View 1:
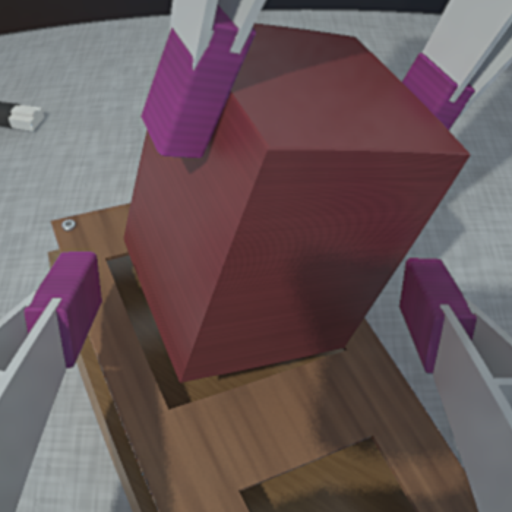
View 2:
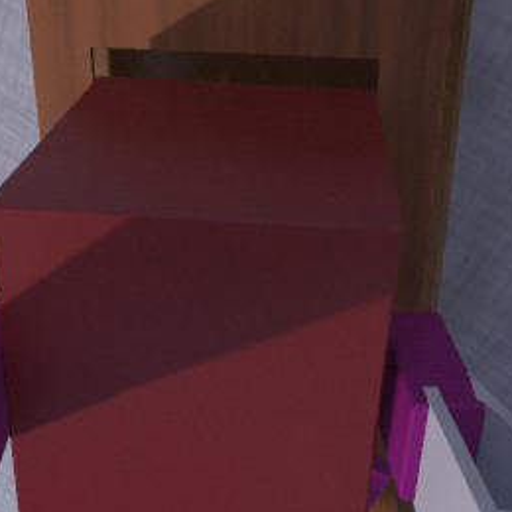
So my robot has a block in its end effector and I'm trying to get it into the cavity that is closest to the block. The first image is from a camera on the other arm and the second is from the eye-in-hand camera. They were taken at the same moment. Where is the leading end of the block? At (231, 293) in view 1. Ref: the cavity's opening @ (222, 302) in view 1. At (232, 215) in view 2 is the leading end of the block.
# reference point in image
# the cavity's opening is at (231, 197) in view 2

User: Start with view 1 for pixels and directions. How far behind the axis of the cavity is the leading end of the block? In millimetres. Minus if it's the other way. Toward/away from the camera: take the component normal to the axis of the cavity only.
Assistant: -0.7
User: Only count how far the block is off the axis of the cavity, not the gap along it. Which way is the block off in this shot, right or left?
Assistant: It's off to the right.
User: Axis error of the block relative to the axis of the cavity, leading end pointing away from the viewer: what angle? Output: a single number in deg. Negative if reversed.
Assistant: -4
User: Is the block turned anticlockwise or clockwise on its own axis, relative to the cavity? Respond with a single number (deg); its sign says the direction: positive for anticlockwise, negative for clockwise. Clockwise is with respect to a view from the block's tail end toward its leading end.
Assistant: -2
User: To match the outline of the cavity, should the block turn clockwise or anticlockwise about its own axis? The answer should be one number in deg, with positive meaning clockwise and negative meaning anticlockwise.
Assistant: -2
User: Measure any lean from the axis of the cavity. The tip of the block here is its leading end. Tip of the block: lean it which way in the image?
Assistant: Right
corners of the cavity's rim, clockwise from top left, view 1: (104, 257), (264, 220), (347, 349), (168, 410)
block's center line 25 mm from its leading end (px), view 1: (255, 236)
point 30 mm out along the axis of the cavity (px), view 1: (235, 236)
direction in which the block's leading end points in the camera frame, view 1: [-0.32, 0.62, 0.72]
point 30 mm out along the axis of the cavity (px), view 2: (196, 245)
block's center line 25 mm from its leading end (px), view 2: (222, 259)
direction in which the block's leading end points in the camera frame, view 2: [0.07, -0.52, 0.85]
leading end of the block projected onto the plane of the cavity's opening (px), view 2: (238, 206)
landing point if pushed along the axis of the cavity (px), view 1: (229, 305)
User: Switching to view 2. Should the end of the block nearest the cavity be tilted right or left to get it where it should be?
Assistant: right
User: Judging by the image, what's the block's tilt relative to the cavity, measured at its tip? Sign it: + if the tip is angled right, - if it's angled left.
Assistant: -8°
